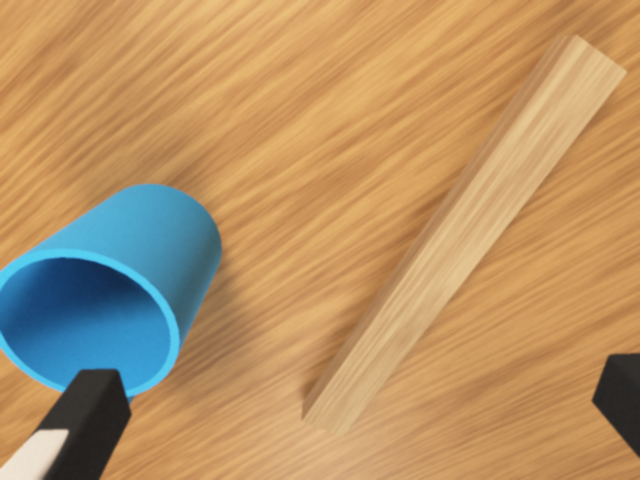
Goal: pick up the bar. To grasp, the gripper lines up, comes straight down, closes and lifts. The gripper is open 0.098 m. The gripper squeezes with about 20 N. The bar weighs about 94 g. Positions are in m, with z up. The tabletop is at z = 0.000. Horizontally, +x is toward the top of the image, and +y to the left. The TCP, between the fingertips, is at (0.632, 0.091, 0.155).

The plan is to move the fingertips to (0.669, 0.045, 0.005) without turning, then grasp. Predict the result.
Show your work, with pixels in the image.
Open fingertips: (324, 115) and (509, 112)
Their height above the table: 0.005 m
Way in: a finger hits the bar at (531, 127).
Answer: A finger hits the bar on the way in.
